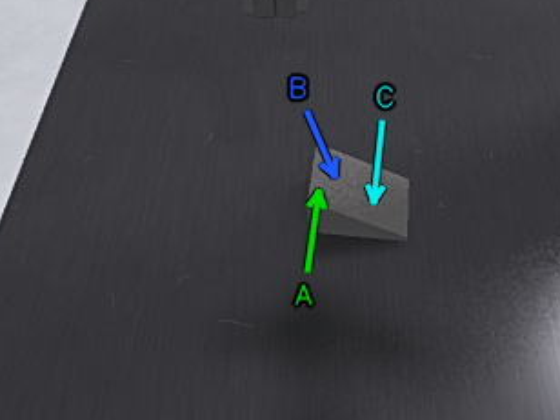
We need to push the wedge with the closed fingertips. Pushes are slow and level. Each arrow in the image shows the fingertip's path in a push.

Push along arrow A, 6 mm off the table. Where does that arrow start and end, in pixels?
From (307, 270) to (318, 191)

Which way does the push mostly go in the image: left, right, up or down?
up

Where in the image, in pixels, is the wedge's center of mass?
(348, 195)

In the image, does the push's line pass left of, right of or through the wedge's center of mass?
Left of it

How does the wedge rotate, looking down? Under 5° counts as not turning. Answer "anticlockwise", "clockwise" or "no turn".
clockwise
